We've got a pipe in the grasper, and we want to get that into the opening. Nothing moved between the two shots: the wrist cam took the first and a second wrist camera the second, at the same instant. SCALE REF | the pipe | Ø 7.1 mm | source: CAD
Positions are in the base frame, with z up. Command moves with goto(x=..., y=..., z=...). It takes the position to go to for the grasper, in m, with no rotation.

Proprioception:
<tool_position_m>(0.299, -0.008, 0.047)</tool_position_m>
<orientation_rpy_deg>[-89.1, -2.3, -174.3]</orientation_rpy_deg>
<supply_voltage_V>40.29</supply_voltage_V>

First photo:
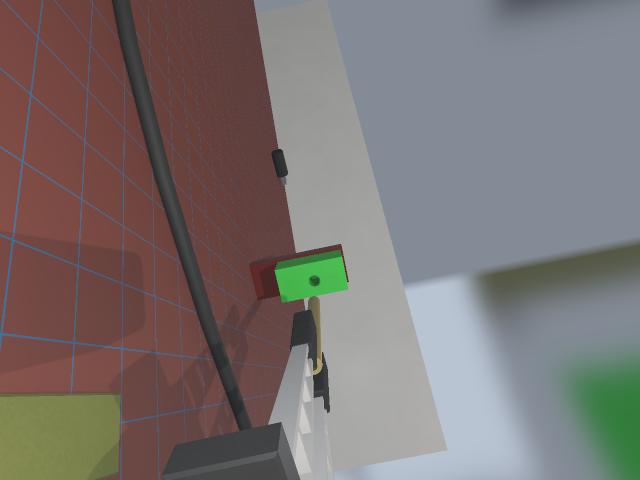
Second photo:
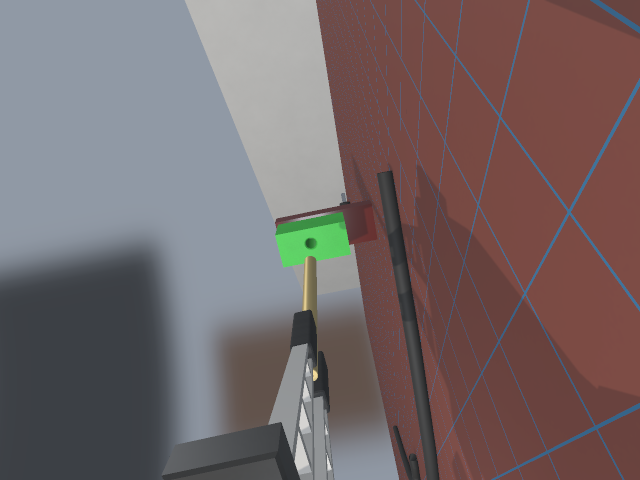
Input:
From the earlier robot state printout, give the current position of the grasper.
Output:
(0.299, -0.008, 0.047)
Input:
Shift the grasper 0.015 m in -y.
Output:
goto(x=0.299, y=-0.023, z=0.047)
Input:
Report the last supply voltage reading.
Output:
40.29 V
